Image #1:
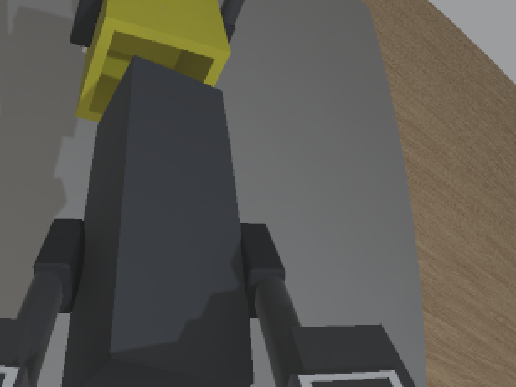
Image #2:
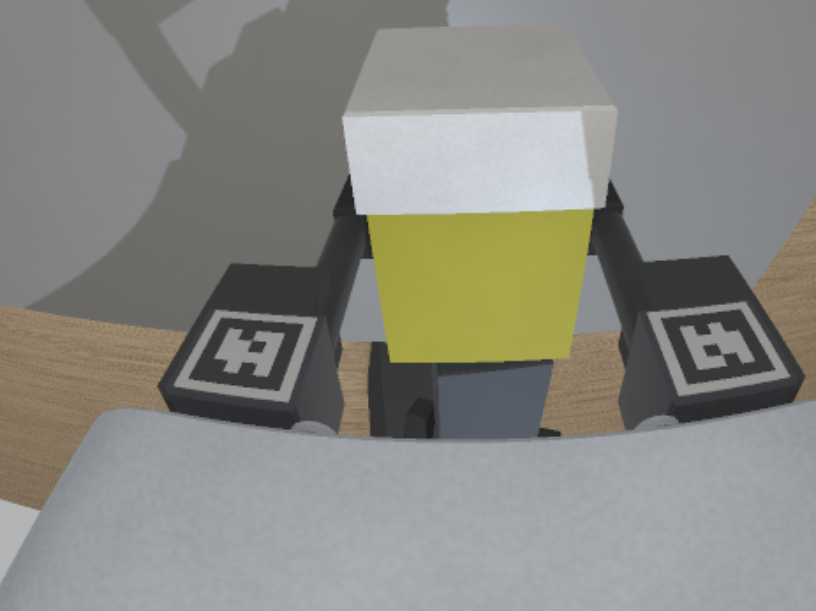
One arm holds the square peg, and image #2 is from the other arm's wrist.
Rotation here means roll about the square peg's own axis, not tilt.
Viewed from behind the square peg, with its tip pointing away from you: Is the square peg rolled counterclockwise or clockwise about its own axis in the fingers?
clockwise
